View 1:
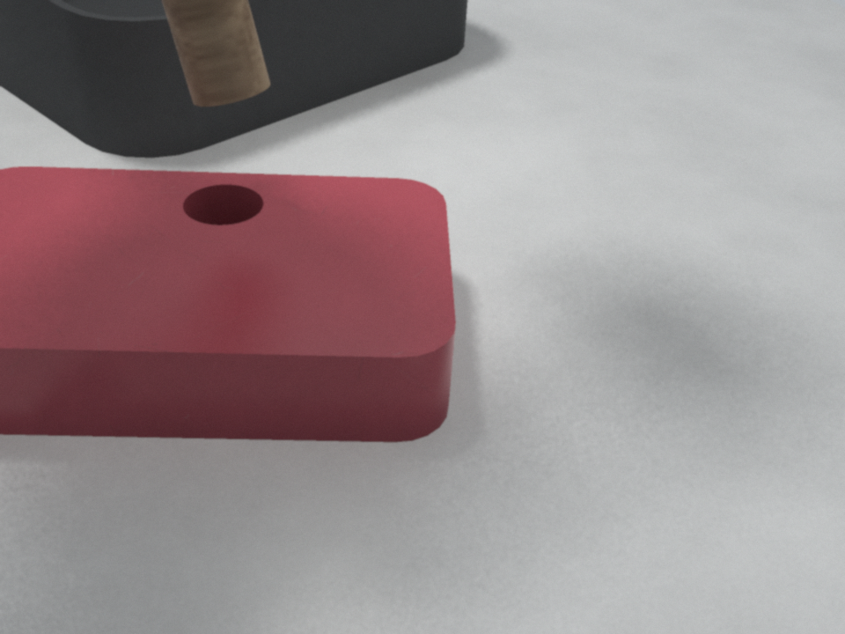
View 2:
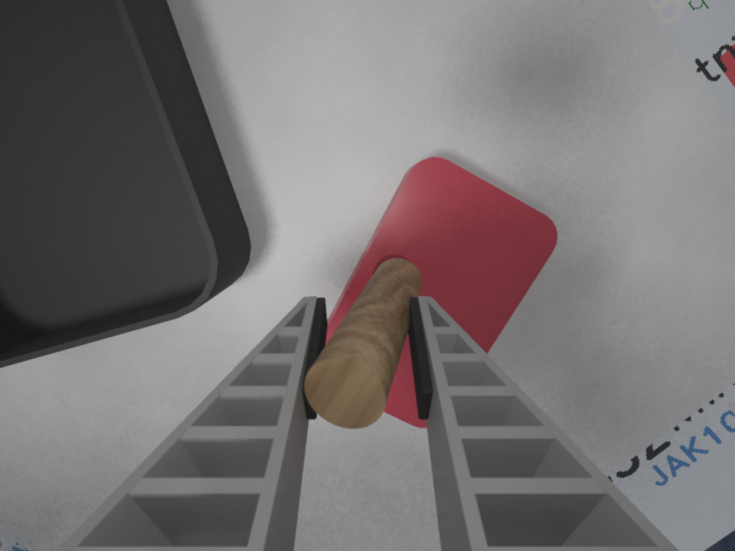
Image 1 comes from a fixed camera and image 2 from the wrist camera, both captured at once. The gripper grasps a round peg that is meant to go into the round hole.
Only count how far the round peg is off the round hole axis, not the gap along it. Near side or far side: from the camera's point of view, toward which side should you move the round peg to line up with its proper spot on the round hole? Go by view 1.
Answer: Near side

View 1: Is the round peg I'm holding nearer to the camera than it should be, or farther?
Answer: It's farther than it should be.

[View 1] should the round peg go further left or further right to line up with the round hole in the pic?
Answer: further left

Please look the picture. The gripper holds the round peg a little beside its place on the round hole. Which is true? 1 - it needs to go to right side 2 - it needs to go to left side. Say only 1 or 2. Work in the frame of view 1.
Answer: 2

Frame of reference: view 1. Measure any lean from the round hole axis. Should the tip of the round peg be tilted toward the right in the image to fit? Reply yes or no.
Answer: no

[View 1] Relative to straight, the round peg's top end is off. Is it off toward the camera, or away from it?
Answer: away
